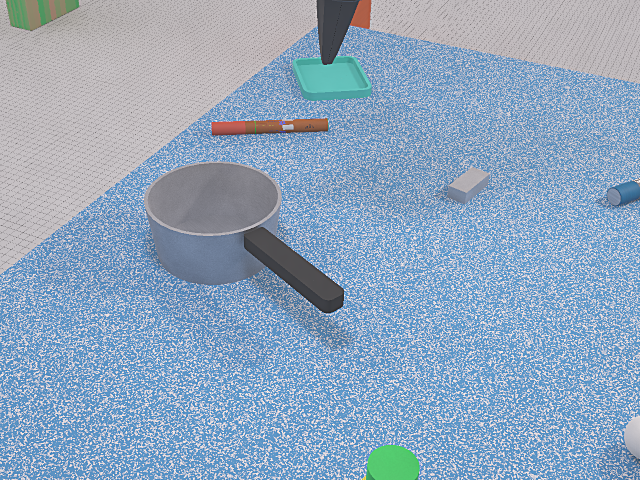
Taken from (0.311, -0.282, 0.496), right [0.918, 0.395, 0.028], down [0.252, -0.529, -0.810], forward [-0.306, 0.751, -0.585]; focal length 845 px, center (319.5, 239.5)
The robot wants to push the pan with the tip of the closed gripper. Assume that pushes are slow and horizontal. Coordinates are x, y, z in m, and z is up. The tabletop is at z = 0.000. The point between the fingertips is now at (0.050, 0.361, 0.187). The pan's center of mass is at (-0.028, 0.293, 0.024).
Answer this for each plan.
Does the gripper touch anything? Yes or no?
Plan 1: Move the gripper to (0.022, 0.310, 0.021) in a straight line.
Yes
